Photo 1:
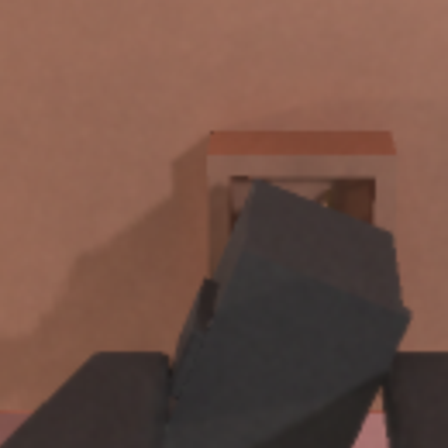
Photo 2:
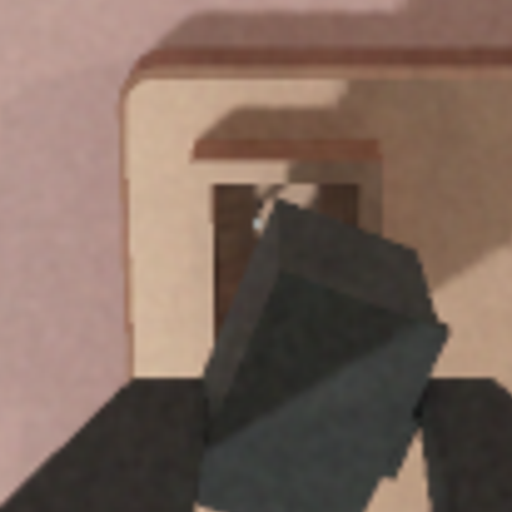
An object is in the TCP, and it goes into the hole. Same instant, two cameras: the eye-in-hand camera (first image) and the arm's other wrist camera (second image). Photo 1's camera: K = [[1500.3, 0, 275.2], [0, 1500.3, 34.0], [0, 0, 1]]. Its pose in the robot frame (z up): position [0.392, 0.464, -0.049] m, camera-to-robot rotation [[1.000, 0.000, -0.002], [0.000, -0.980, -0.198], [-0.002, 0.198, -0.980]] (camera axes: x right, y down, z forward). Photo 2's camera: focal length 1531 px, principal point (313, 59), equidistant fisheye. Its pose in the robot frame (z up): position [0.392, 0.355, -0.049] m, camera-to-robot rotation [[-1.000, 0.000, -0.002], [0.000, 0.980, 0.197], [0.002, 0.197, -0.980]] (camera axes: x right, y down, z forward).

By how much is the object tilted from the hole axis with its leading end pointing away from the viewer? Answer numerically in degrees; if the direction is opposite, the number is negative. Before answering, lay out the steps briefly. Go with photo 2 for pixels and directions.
Leading end at (305, 318)
20 mm back along its center line: (312, 402)
If it were straight, that would be at (304, 401)
The difference has a component of 0.4 px away from the viewer
At about 10.66 px/mm, that's 0.4 / 10.66 = 0.0 mm
Its rear end leans asin(0.0 / 20) = 0° that way
Answer: 0
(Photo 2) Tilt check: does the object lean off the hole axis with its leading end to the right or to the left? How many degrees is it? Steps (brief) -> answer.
Leading end at (305, 318)
20 mm back along its center line: (312, 402)
If it were straight, that would be at (304, 401)
The difference has a component of 7.4 px to the right
At about 11.78 px/mm, that's 7.4 / 11.78 = 0.6 mm
Its rear end leans asin(0.6 / 20) = 2° that way, so its leading end points to the left
Answer: 2° left
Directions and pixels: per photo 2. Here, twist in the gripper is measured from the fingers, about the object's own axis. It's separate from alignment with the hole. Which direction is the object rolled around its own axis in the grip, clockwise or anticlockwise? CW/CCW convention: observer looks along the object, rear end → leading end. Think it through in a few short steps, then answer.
Across its leading end, its midline runs from (236, 292) to (373, 343)
Square in the fingers, that would run from (230, 318) to (379, 316)
So it's rolled about 22° clockwise
Answer: Clockwise
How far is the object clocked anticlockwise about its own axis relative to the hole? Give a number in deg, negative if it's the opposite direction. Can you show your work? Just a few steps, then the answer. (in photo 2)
Across its leading end, its midline runs from (236, 292) to (373, 343)
Matched to the hole, that would run from (230, 318) to (379, 316)
So it's rolled about 22° clockwise
Answer: -22
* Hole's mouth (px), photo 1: (302, 275)
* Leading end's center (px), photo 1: (283, 298)
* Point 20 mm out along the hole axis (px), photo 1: (305, 354)
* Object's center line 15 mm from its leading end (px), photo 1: (278, 361)
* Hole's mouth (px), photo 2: (286, 284)
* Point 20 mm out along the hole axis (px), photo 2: (283, 359)
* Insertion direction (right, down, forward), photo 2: [0.00, -0.20, 0.98]
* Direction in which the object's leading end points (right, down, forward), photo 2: [-0.03, -0.20, 0.98]
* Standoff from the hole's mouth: 8.0 mm
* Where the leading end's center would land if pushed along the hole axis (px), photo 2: (305, 290)
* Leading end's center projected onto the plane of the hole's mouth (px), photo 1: (283, 270)
